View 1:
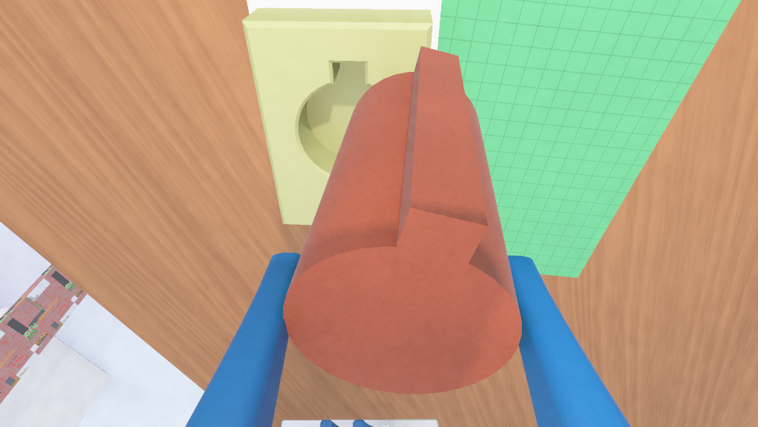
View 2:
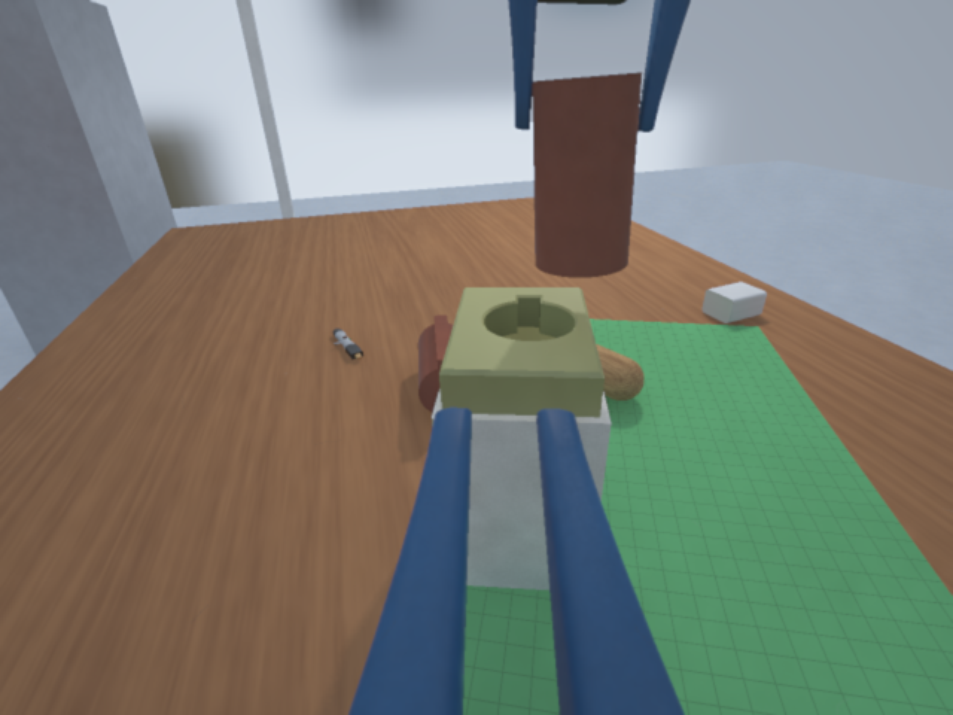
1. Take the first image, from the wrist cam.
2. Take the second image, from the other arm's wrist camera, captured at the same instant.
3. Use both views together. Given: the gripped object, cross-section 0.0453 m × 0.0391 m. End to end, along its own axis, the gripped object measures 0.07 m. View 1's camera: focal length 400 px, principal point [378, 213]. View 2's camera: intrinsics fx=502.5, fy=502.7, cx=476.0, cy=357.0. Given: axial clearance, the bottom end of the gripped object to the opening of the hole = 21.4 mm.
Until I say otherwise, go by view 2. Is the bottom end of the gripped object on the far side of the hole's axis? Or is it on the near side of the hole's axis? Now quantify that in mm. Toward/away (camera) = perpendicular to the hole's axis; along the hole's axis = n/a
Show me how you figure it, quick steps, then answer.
View 2: leading end at [580, 262], hole at [529, 318]
View 1: leading end at [413, 136], hole at [351, 136]
Let g be the gap along the axis, d the offset away from view 2's camera, and s the offset to the right in view 2
s ≈ 20.7 mm
In view 2 it looks 24.6 mm out along the axis: 0.91 g + 0.42 d - 0.02 s = 24.6
In view 1 it looks -4.3 mm out along the axis: 0.49 g - 0.86 d - 0.15 s = -4.3
Solving: g = 21.3 mm, d = 13.5 mm
So: far side, 13.5 mm
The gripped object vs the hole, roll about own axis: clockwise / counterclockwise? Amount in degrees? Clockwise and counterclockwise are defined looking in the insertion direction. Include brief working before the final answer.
Across its leading end, its midline runs from [536, 261] to [627, 263]
Matched to the hole, that would run from [535, 264] to [627, 260]
So it's rolled about 12° clockwise
So: clockwise, 12°
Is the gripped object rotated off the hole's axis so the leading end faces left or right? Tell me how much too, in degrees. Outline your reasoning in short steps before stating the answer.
Leading end at [580, 262]
50 mm back along its center line: [584, 135]
If it were straight, that would be at [590, 135]
The difference has a component of 6.1 px left
At about 2.67 px/mm, that's 6.1 / 2.67 = 2.3 mm
Its back end leans asin(2.3 / 50) = 3° that way, so its leading end points right
So: right, 3°
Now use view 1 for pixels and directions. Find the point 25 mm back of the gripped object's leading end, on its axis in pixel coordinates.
[410, 182]
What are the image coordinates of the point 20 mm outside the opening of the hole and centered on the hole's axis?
[345, 166]
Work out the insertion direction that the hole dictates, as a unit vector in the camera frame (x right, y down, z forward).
[0.06, -0.63, 0.77]
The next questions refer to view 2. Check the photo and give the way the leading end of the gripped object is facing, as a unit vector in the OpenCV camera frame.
[0.07, 0.88, 0.47]
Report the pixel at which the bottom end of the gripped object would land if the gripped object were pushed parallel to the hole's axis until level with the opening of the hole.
[577, 308]
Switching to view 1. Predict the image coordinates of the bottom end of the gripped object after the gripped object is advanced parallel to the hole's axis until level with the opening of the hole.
[412, 106]
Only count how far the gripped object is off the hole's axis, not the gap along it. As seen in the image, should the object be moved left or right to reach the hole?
Left
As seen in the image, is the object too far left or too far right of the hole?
Too far right
